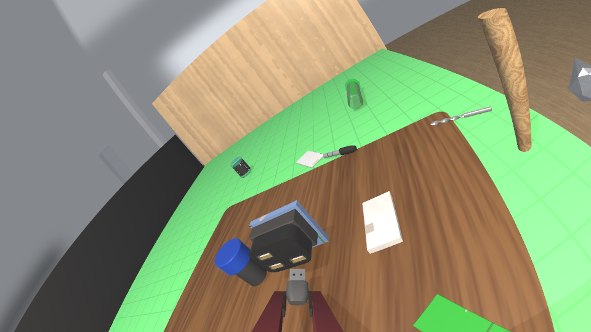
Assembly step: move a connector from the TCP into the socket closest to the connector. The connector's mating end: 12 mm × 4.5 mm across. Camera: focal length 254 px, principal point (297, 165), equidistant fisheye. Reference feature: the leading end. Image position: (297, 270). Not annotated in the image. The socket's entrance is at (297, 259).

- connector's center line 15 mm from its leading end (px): (297, 286)
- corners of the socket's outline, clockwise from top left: (289, 259), (302, 255), (306, 258), (293, 262)
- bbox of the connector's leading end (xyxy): [289, 268, 305, 271]
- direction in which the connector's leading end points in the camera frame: [0.00, -0.57, 0.82]
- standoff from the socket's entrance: 9.4 mm
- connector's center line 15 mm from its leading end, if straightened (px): (295, 286)
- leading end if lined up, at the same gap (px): (296, 268)
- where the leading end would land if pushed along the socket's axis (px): (298, 260)
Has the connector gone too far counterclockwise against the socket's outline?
No
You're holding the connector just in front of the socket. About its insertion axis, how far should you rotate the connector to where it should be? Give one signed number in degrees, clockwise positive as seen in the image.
-35°
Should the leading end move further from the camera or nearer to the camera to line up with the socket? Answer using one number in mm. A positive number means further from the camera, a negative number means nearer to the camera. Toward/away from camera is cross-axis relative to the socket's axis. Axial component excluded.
-1.6
